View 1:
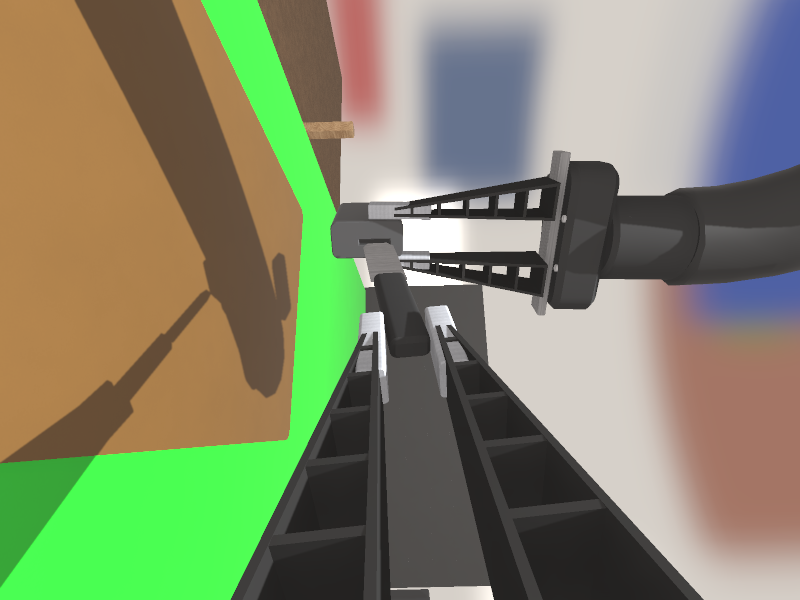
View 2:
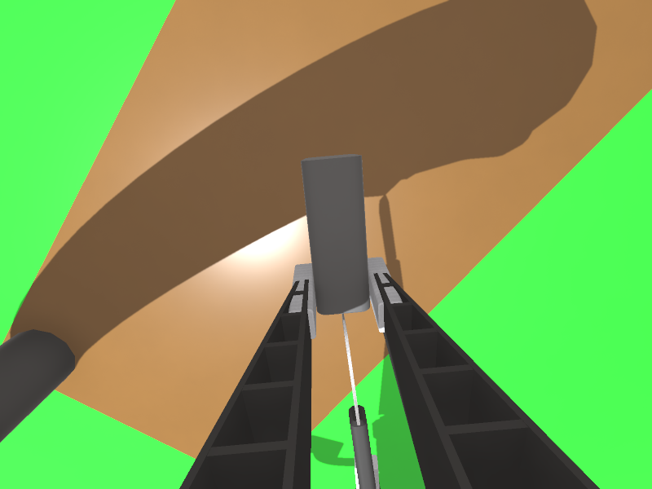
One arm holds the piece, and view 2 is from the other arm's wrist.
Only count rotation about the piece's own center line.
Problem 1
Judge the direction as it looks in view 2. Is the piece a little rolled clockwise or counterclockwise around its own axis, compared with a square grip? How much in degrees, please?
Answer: 5 degrees counterclockwise
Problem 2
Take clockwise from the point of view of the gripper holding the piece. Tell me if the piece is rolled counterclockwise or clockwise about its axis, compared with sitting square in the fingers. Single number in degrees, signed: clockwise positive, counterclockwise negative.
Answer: +5
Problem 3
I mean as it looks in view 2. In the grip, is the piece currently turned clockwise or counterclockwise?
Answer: Counterclockwise
